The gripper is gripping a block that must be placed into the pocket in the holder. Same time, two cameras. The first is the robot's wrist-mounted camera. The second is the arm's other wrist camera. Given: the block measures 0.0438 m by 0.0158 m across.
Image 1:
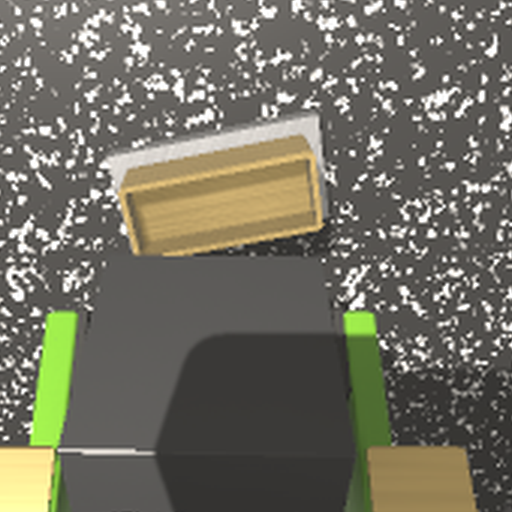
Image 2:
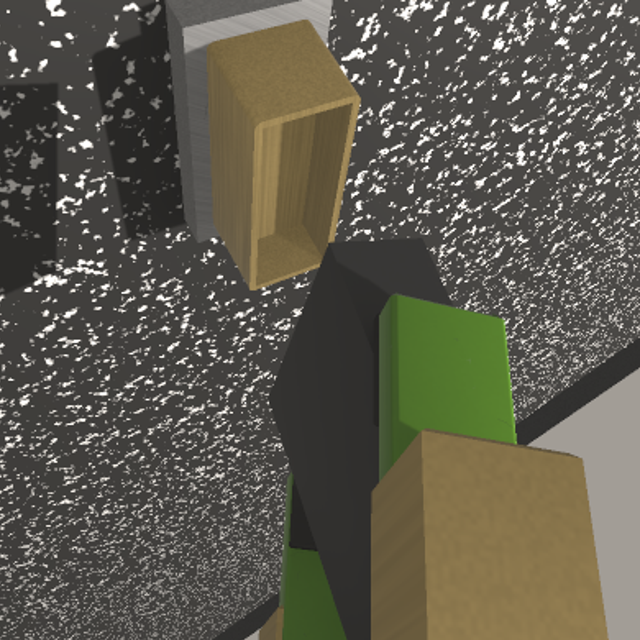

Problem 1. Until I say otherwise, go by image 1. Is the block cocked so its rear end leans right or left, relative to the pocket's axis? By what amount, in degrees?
2° left

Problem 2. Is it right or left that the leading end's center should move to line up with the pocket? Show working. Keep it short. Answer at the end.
Leading end at x=213, y=286, pocket at x=221, y=209
Gap along the axis ≈ 27.9 mm
Pushed straight in, it lands at x=213, y=240
Its miss has a component of 9.6 px left
Scale that way ≈ 4.07 px/mm
Offset = 9.6 / 4.07 = 2.4 mm
=> Right

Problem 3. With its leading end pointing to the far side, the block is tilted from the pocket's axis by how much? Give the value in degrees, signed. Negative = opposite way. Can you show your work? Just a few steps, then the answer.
If it were straight, the block would be seen about 24° from end-on
It's seen about 35° from end-on
Its rear end leans 35 - 24 = 11° to the far side, so its leading end points to the near side
=> -11

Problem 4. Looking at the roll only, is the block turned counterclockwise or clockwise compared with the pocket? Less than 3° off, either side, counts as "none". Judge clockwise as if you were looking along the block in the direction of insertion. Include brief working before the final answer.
Across its leading end, its midline runs from x=111, y=285 to x=316, y=287
Matched to the pocket, that would run from x=114, y=301 to x=316, y=271
So it's rolled about 11° clockwise
=> Clockwise

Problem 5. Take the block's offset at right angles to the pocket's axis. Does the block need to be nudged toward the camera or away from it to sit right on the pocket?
Toward it

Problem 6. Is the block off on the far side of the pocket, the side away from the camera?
Yes
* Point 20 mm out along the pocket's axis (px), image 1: x=223, y=238
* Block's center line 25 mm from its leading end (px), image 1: x=210, y=364
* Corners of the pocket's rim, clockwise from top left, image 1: x=124, y=194, x=309, y=157, x=317, y=224, x=141, y=257
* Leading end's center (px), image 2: x=336, y=325
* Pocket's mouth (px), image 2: x=298, y=205
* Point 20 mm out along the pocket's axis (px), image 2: x=348, y=287
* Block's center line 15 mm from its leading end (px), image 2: x=364, y=399
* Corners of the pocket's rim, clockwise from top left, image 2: x=262, y=128, x=352, y=102, x=324, y=261, x=255, y=286
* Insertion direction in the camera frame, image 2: [-0.48, -0.84, 0.26]
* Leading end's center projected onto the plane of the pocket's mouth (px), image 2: x=264, y=204
